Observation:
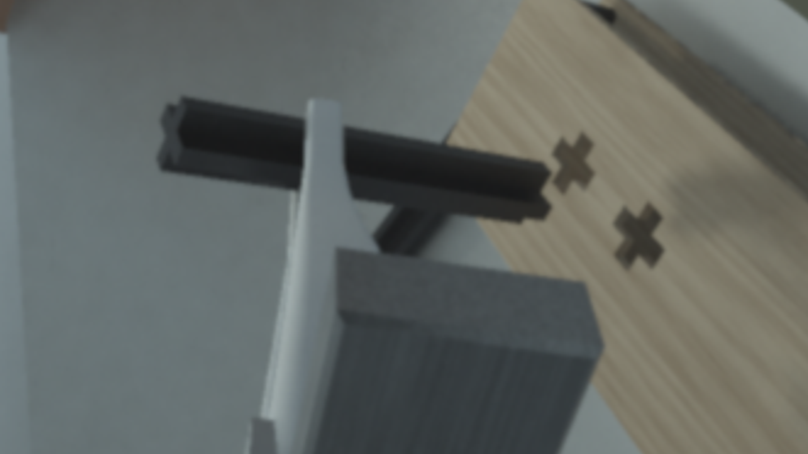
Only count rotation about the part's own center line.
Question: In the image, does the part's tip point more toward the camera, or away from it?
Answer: away
